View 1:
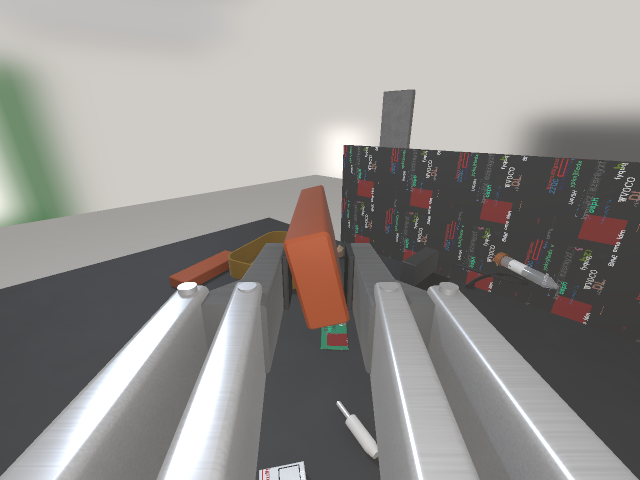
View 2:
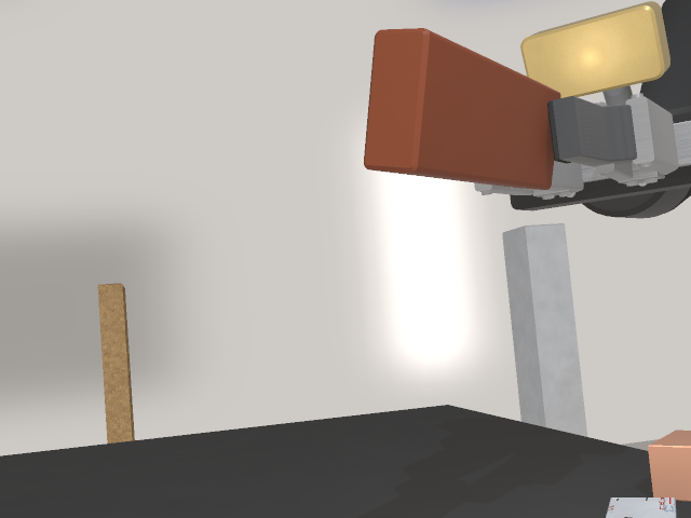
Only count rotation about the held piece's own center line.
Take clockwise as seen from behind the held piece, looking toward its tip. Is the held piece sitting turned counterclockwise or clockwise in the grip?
Counterclockwise
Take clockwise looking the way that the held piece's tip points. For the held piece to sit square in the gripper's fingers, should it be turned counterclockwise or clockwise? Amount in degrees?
14° clockwise
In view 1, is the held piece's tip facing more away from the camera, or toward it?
Away
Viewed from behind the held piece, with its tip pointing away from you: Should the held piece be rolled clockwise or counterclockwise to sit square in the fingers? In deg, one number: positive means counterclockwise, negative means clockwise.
-14
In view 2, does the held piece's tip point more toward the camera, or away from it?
Toward
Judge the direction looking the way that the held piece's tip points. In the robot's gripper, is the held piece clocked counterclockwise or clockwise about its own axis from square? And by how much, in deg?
14° counterclockwise
